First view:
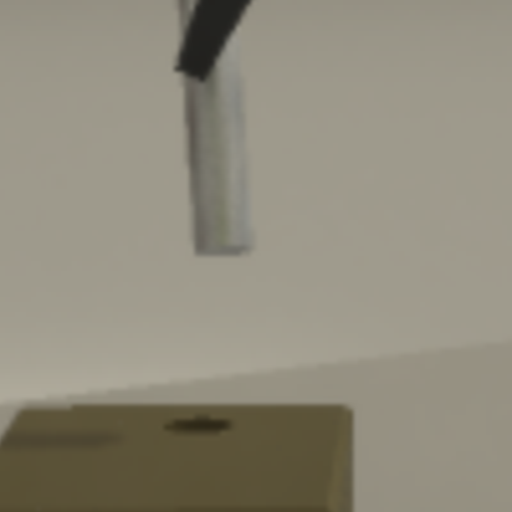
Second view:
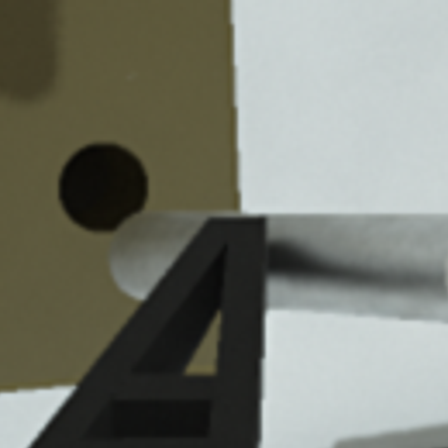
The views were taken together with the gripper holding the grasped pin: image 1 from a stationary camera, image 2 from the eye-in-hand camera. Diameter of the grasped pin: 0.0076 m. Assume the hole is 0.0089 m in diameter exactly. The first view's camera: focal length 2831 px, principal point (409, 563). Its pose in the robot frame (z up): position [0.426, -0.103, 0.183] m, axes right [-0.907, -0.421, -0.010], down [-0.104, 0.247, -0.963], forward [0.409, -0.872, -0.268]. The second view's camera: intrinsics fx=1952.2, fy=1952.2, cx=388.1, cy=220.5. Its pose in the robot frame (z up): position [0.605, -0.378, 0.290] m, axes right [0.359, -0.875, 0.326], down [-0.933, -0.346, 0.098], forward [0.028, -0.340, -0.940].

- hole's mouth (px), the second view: (103, 187)
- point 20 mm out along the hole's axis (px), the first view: (193, 273)
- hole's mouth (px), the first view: (198, 425)
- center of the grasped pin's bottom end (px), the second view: (147, 255)
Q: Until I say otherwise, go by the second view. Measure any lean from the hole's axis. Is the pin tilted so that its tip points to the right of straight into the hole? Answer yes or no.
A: no
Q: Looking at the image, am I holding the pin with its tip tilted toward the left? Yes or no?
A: Yes
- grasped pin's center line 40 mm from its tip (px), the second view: (436, 268)
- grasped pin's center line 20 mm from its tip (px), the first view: (213, 97)
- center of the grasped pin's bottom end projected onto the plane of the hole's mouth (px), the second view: (98, 229)
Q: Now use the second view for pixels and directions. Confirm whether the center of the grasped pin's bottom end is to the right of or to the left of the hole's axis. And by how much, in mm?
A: left, 0.6 mm
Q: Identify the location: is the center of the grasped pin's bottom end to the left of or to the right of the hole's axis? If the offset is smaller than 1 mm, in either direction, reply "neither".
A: neither
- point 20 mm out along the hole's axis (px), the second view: (146, 206)
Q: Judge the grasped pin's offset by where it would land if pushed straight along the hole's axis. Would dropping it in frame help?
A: No
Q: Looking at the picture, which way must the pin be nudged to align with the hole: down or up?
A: Up
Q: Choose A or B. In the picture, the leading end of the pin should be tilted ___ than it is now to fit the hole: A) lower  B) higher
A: B
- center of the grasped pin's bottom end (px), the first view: (223, 251)
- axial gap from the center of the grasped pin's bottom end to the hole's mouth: 22.9 mm
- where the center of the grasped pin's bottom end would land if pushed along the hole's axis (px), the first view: (228, 426)
